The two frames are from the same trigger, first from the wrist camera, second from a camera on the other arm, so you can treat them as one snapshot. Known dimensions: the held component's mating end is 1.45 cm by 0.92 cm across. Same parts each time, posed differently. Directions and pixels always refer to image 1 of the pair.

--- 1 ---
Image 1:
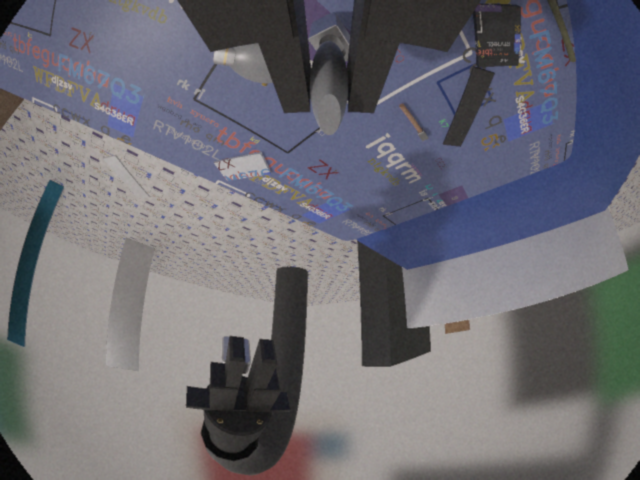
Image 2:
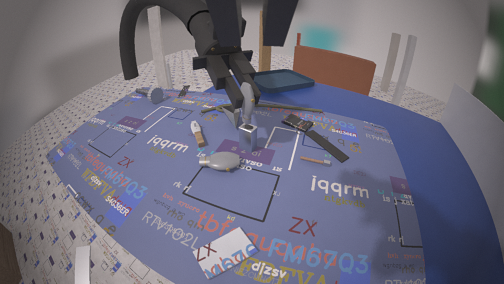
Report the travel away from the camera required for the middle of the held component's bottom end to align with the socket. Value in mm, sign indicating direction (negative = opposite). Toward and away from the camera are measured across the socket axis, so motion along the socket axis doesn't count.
-0.3
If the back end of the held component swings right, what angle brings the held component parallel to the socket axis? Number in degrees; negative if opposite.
0
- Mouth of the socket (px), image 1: (332,47)
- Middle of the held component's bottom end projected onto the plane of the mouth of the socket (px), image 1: (328,48)
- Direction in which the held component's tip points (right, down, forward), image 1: [-0.01, -0.91, 0.42]

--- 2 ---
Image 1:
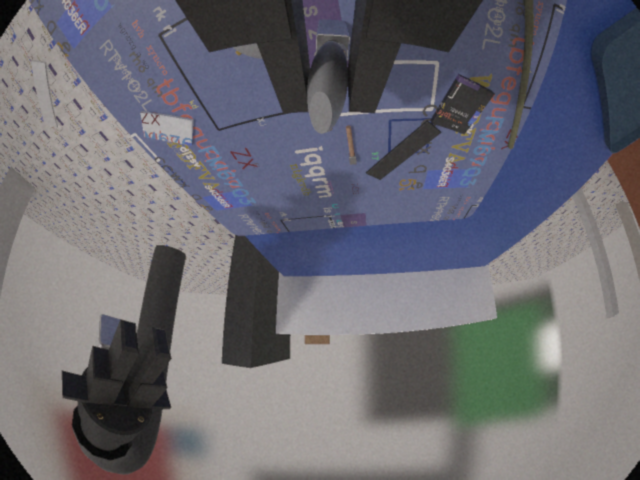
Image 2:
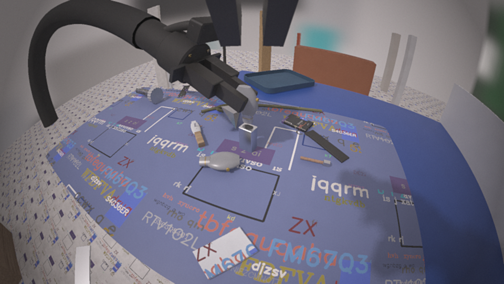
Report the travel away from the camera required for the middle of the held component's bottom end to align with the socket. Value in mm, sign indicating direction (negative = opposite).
1.2
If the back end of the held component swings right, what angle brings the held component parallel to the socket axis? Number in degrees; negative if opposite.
7
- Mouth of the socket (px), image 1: (331,53)
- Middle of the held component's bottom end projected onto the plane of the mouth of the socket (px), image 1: (336,51)
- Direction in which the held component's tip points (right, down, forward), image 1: [0.12, -0.89, 0.44]

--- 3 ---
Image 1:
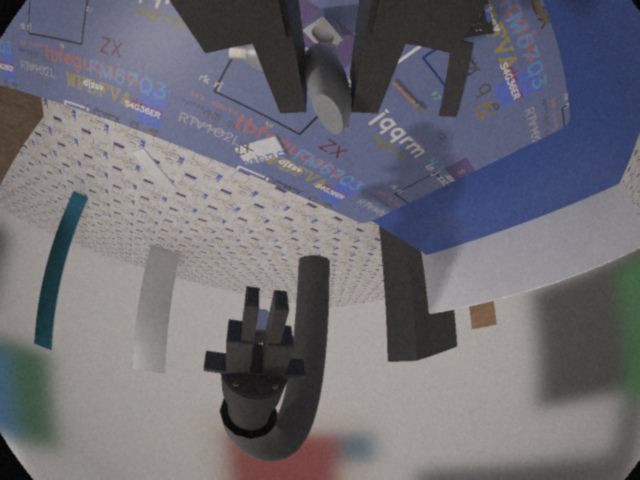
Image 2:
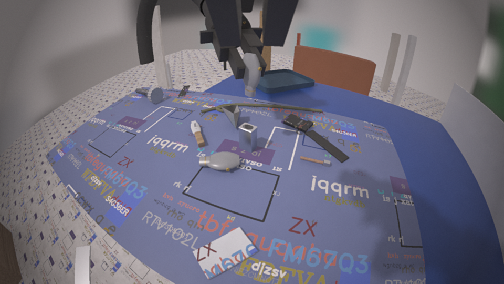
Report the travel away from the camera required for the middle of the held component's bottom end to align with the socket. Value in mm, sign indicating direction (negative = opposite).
2.8
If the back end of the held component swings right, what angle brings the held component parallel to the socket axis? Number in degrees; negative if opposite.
0
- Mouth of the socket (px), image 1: (322,35)
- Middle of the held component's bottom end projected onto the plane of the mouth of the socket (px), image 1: (329,31)
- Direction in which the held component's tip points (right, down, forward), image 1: [0.00, -0.90, 0.43]
